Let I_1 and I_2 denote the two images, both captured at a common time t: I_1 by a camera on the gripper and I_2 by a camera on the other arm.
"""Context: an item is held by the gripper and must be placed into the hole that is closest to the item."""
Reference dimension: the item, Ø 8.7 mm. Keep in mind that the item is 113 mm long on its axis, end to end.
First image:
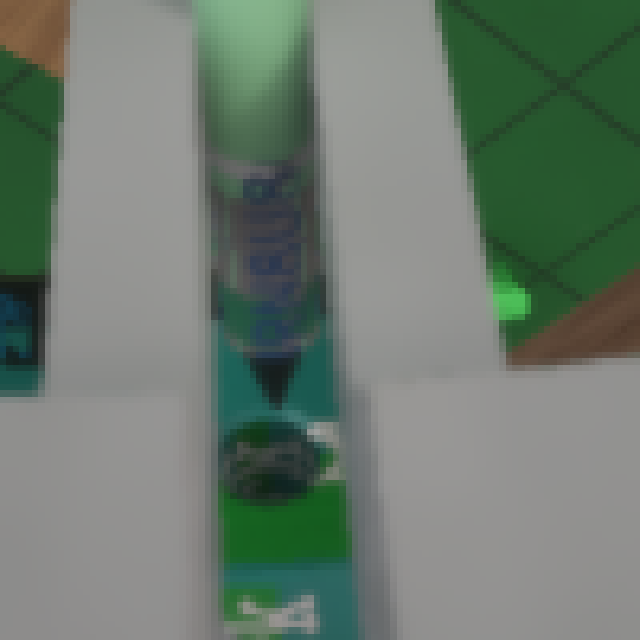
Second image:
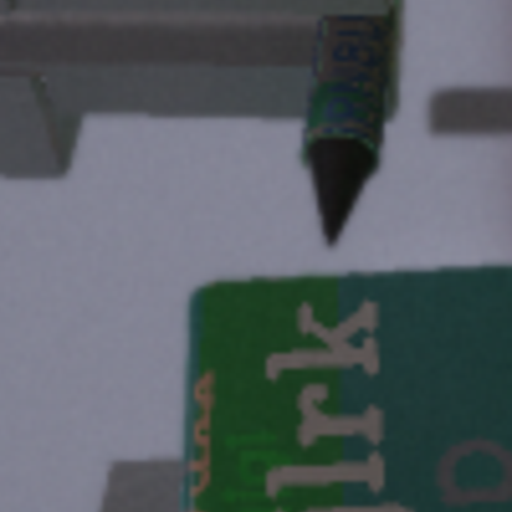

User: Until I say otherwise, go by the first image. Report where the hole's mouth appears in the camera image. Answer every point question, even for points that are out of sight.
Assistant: [267, 455]
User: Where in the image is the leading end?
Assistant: [276, 405]
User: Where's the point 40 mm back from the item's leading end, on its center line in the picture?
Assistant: [255, 77]
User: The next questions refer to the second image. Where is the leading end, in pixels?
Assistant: [330, 246]
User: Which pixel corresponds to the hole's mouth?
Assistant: [343, 337]
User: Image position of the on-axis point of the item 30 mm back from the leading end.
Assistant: [354, 38]
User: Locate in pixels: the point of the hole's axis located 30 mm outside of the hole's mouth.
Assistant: [337, 110]
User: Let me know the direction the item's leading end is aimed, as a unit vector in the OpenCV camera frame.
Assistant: [-0.06, 0.76, -0.65]
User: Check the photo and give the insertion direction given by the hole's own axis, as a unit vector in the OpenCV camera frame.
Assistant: [0.05, 0.76, -0.65]
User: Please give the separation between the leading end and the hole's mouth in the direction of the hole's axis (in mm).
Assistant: 10.3 mm
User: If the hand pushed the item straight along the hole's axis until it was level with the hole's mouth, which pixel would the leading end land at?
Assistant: [332, 331]
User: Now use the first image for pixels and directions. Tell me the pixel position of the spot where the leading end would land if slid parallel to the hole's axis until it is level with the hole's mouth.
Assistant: [280, 463]
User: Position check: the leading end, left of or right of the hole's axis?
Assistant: Right
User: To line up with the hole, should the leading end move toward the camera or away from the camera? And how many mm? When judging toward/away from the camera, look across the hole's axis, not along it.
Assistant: Away, 1.0 mm
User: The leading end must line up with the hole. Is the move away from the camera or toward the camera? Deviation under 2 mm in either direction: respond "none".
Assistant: none
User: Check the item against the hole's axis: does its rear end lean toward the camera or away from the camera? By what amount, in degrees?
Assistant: Away, 6.2°
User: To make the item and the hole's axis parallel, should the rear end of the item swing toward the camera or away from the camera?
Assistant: Toward
